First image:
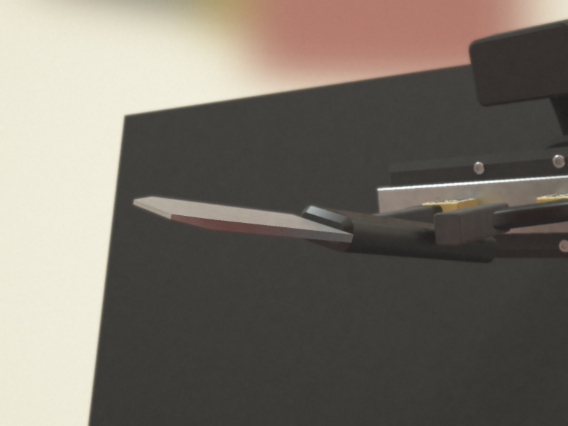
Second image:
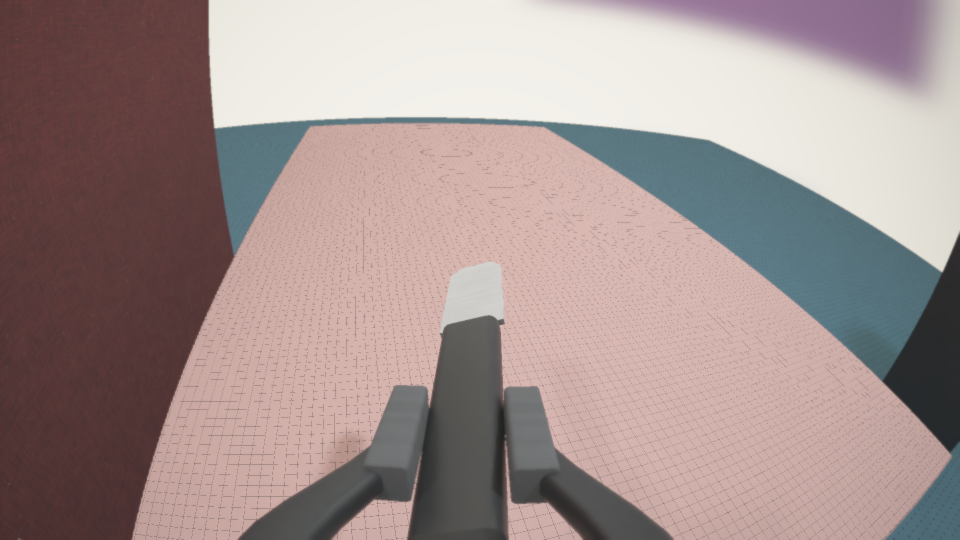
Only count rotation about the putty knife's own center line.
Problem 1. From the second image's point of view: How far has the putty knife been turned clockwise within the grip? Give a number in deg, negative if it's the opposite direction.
-16
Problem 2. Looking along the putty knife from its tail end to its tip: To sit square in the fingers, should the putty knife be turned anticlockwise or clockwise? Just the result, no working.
clockwise
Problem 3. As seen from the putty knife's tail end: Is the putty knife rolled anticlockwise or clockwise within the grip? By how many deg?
anticlockwise, 16 degrees
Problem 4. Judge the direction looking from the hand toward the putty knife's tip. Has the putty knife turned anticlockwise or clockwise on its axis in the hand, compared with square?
anticlockwise
